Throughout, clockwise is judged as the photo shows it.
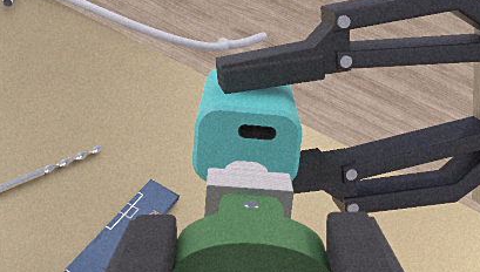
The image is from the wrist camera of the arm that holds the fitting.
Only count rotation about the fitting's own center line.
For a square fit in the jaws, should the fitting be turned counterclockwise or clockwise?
counterclockwise
